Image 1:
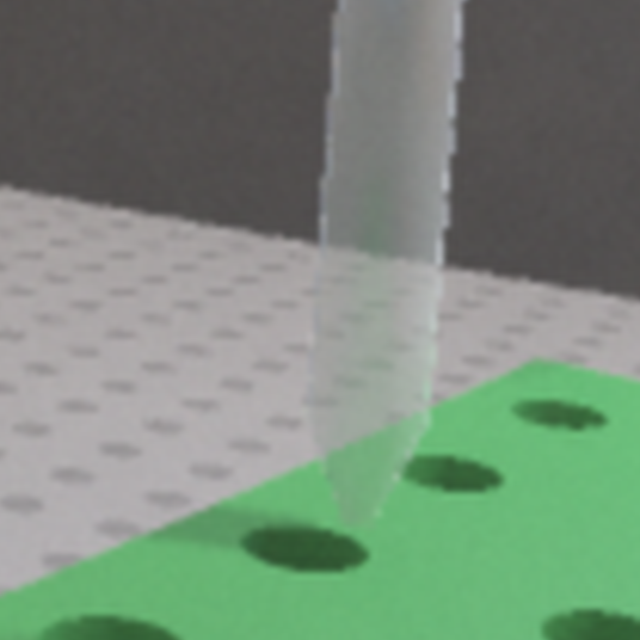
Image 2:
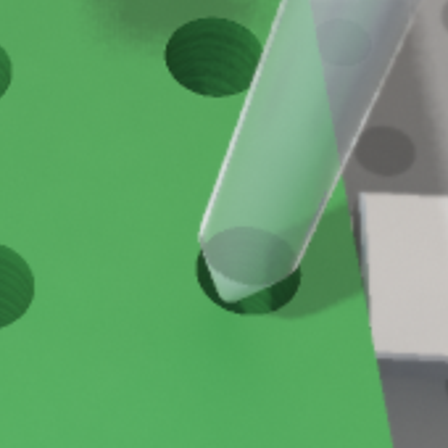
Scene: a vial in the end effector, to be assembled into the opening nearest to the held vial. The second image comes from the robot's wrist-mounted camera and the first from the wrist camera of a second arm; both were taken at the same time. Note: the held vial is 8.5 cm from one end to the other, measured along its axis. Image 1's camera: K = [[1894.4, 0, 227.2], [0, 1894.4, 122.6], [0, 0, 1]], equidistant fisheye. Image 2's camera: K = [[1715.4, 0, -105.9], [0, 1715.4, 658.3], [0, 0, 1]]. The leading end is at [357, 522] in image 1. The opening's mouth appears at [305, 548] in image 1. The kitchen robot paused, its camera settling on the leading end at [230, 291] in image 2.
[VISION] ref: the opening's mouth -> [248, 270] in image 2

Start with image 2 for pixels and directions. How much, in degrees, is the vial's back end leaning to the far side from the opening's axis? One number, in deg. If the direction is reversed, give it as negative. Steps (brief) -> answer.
If it were straight, the vial would be seen about 35° from end-on
It's seen about 34° from end-on
Its back end leans 35 - 34 = 1° to the near side, so its leading end points to the far side
Final answer: -1

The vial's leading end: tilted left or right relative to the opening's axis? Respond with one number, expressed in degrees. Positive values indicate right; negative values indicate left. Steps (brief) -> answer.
Leading end at [230, 291]
30 mm back along its center line: [325, 62]
If it were straight, that would be at [303, 51]
The difference has a component of 24.2 px right
At about 14.3 px/mm, that's 24.2 / 14.3 = 1.7 mm
Its back end leans asin(1.7 / 30) = 3° that way, so its leading end points left
Final answer: -3

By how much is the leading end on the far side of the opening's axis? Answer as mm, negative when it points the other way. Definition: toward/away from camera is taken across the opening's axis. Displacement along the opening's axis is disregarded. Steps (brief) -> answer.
Image 2: leading end at [230, 291], opening at [248, 270]
Image 1: leading end at [357, 522], opening at [305, 548]
Let g be the gap along the axis, d the offset away from image 2's camera, and s the offset to the right in image 2
s ≈ -1.0 mm
In image 2 it looks -2.1 mm out along the axis: 0.58 g + 0.81 d = -2.1
In image 1 it looks 2.3 mm out along the axis: 0.93 g - 0.23 d + 0.27 s = 2.3
Solving: g = 1.8 mm, d = -3.9 mm
Final answer: -3.9
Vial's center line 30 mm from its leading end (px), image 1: [391, 111]
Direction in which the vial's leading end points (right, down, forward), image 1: [-0.07, 0.99, 0.09]
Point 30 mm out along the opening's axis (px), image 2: [323, 31]
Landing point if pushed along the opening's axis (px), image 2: [227, 302]
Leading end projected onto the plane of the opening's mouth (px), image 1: [354, 545]
